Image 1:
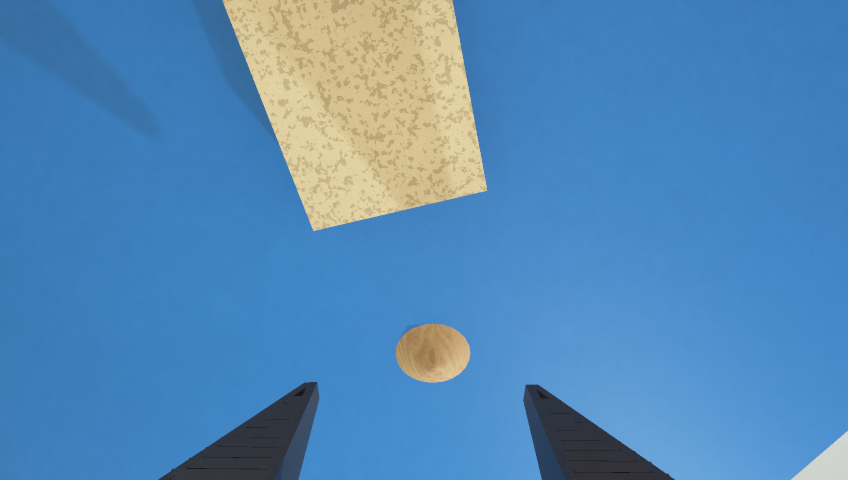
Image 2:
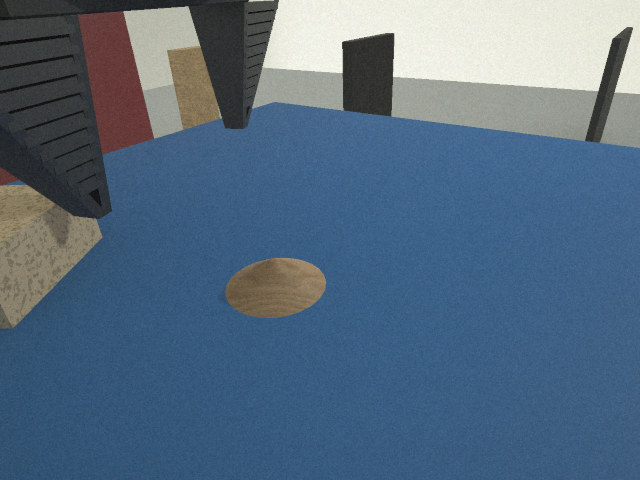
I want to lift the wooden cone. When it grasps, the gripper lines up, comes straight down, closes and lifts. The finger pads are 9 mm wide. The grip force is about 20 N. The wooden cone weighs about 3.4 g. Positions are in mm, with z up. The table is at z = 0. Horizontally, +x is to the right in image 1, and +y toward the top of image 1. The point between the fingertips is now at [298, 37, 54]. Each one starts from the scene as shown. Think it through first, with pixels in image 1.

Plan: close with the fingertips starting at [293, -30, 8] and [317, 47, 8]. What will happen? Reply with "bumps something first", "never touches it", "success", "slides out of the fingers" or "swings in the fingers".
Open fingertips: [414, 416] and [460, 303]
Their height above the table: 8 mm
Way in: clear.
The fingers overlap it by 4 mm from their tips.
They meet a corner or a slope.
That's too steep for friction to hold.
Answer: slides out of the fingers

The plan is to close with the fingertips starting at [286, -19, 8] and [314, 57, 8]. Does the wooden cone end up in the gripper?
Open fingertips: [400, 402] and [454, 286]
Their height above the table: 8 mm
Way in: clear.
The fingers overlap it by 3 mm from their tips.
They meet a corner or a slope.
That's too steep for friction to hold.
Answer: No.
